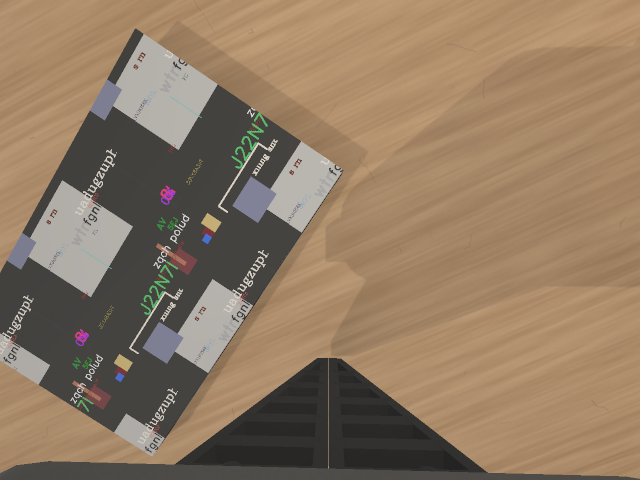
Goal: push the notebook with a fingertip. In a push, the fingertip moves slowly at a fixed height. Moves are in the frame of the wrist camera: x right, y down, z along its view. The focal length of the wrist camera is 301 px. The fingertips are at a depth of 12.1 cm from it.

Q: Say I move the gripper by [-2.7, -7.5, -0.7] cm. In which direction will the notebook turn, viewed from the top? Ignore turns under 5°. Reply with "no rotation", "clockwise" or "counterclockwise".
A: counterclockwise

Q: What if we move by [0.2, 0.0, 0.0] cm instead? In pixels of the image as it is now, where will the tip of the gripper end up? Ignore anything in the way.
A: [334, 365]

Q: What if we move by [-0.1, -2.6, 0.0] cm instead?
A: [326, 301]
